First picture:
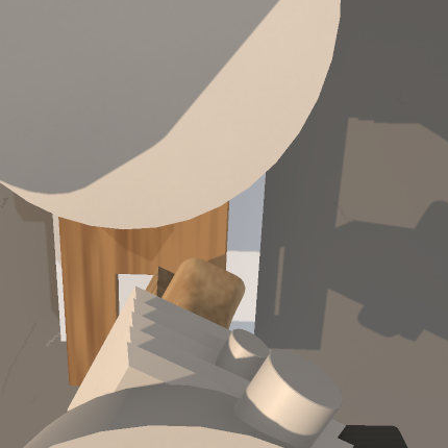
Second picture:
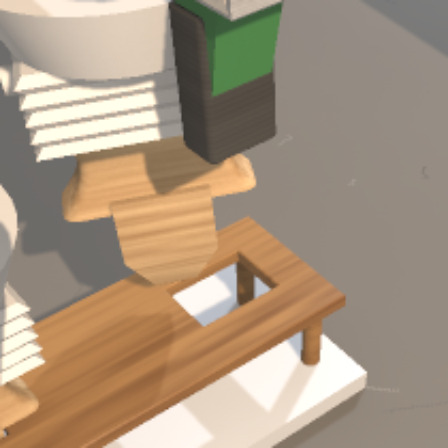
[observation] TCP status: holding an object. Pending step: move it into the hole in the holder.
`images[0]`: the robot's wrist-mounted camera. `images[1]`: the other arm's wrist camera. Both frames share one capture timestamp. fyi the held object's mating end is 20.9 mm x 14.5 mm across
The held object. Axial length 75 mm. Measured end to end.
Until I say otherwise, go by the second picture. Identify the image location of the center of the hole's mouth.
(221, 286)
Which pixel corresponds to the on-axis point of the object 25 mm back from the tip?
(157, 184)
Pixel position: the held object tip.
(174, 271)
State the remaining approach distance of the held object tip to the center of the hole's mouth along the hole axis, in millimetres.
8 mm
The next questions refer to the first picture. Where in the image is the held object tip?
(167, 297)
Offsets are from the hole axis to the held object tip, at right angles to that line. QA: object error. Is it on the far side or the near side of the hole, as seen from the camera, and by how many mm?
Near side, 11 mm
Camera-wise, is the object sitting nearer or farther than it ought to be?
nearer
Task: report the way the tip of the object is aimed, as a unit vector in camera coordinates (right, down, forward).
[0.04, -0.31, 0.95]
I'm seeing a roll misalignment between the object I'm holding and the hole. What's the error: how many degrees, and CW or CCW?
27° CW
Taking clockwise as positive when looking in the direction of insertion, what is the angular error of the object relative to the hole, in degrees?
27°
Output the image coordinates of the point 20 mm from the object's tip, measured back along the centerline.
(166, 346)
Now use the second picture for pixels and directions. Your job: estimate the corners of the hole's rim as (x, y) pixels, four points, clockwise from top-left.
(164, 288), (238, 250), (277, 284), (203, 325)
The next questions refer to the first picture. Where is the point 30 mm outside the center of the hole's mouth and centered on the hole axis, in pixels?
(140, 400)
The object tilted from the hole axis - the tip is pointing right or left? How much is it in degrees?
1° left
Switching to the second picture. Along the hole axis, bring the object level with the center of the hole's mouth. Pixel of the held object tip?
(176, 294)
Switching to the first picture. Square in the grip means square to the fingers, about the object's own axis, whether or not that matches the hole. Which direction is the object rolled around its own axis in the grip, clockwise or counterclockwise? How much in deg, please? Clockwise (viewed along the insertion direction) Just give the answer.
27° clockwise
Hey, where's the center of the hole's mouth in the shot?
(150, 316)
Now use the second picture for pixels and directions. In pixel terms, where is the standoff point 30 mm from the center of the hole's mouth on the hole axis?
(216, 185)
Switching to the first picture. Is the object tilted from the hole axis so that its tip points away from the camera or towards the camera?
Away
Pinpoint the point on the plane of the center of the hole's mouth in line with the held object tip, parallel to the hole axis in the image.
(169, 280)
